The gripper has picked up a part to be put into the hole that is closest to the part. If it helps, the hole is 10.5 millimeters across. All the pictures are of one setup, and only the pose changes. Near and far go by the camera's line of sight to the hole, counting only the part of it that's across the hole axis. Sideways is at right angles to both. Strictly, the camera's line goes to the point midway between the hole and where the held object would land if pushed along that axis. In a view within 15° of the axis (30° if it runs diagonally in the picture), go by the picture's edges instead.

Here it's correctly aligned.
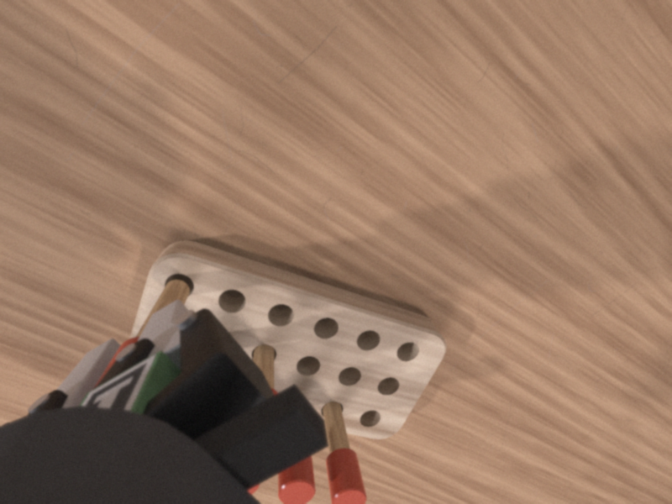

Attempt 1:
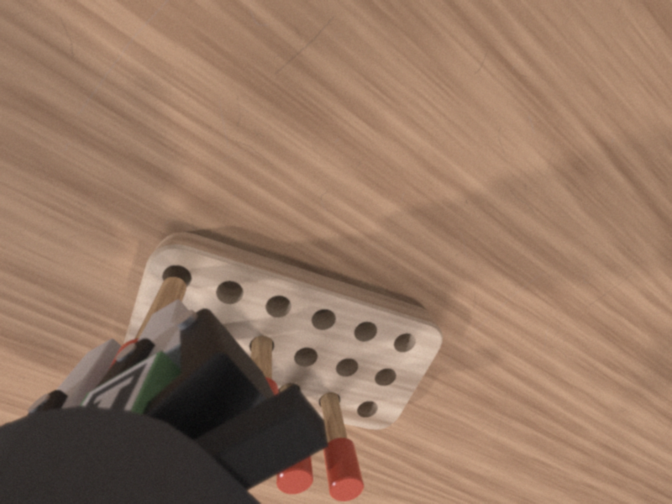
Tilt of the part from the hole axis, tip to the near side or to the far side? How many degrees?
near side, 1°
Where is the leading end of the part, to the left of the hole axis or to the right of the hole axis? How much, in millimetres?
right, 0.6 mm
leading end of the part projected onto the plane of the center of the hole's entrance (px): (177, 281)
